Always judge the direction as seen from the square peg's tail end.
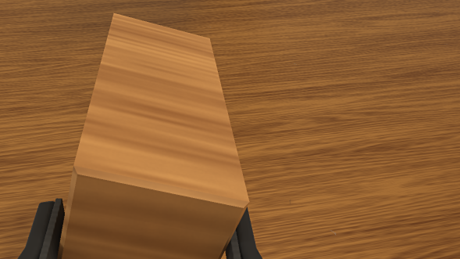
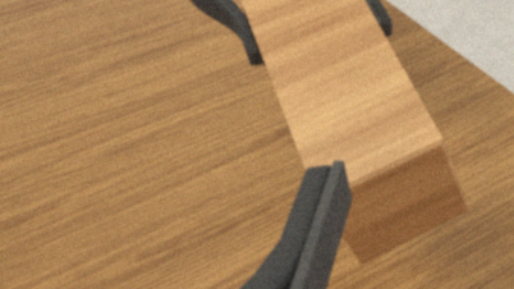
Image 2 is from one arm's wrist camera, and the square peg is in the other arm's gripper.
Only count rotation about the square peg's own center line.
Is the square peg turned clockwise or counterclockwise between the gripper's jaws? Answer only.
clockwise

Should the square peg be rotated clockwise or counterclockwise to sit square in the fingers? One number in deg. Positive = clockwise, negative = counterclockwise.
-14.8
